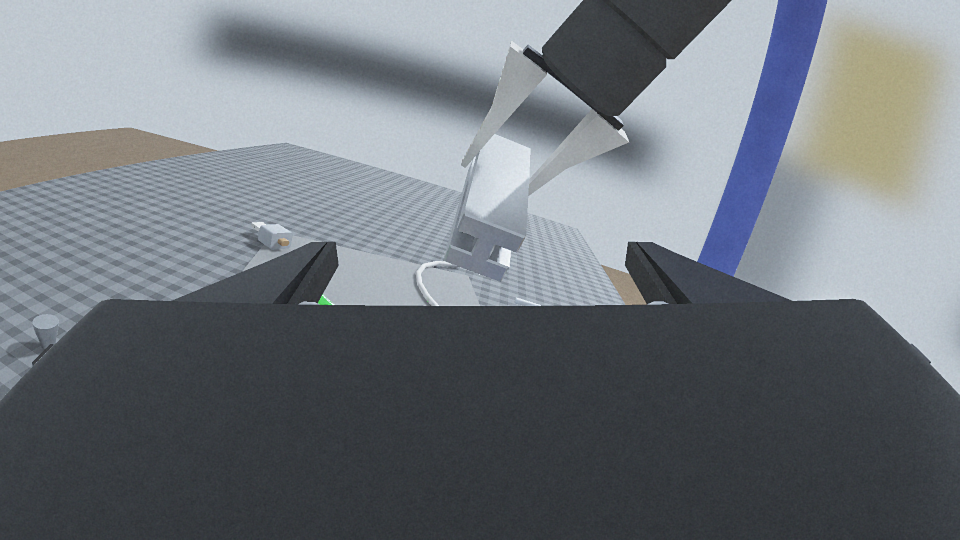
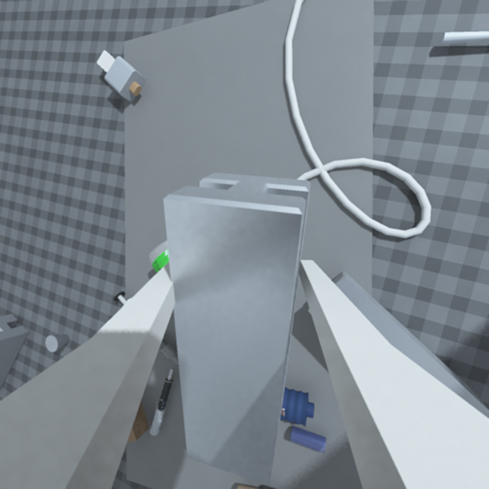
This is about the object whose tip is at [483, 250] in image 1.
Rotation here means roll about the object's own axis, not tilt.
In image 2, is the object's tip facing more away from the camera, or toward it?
Away

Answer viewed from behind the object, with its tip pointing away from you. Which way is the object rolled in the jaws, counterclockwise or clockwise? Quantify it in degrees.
15° clockwise
